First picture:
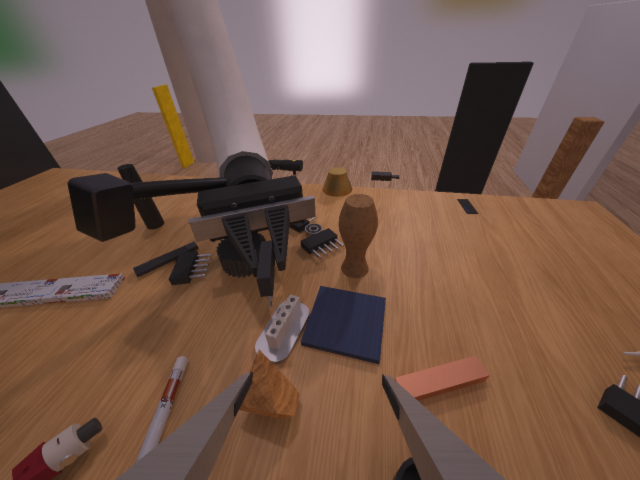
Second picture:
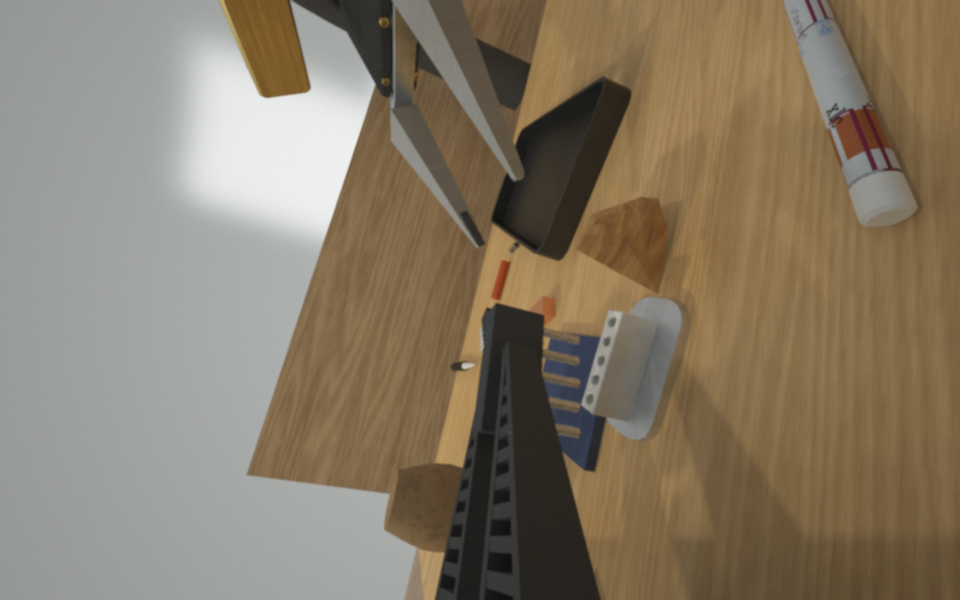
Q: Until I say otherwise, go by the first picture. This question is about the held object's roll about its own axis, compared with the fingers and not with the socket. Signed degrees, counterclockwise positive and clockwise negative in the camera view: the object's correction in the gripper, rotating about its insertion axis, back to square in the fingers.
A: 12°

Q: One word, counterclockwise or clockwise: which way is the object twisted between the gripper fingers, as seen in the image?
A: clockwise

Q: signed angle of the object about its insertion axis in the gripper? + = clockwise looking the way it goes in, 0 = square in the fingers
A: +12°

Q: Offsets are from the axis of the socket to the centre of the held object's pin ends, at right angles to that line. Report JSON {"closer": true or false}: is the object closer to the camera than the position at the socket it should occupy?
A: {"closer": false}

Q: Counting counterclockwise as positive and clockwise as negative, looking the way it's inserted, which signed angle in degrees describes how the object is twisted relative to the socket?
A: 28°

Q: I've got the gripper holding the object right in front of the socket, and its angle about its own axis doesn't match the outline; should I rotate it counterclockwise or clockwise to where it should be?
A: Rotate it 28° clockwise.

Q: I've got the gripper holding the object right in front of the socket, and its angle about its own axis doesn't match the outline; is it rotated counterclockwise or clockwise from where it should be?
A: It's rotated 28° counterclockwise from where it should be.

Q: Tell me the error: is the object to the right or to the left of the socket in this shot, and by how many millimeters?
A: To the left, 5.0 millimeters

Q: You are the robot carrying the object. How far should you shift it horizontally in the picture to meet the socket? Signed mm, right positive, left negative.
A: +5.0 mm

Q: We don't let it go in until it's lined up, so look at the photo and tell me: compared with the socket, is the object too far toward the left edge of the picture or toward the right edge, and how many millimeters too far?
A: Toward the left edge, 5.0 mm
